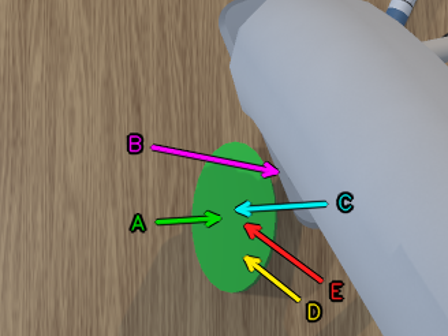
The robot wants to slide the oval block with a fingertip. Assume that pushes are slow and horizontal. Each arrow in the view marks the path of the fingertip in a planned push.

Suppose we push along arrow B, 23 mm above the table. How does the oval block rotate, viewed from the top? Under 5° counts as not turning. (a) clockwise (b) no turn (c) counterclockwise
a
